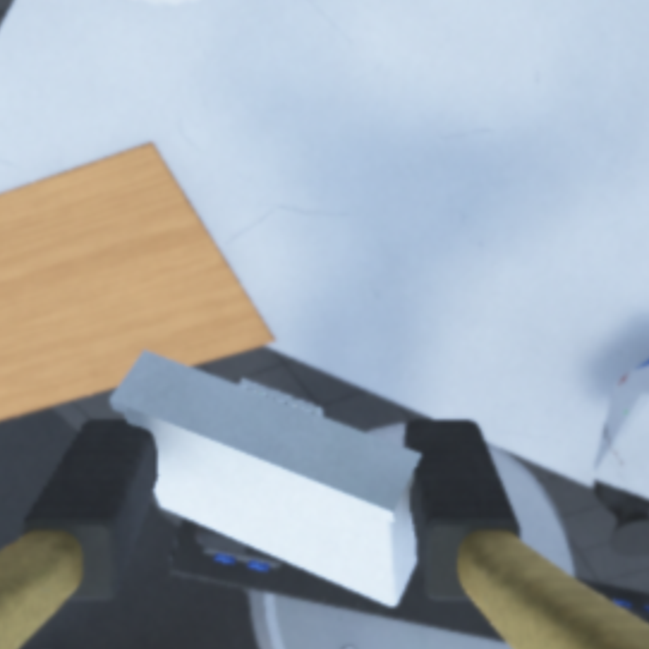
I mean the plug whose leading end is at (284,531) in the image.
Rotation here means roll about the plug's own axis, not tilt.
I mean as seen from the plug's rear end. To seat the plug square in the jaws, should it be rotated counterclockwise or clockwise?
Counterclockwise

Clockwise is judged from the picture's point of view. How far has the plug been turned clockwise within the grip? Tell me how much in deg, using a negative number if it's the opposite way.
26

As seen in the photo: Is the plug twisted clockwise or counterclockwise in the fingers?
Clockwise
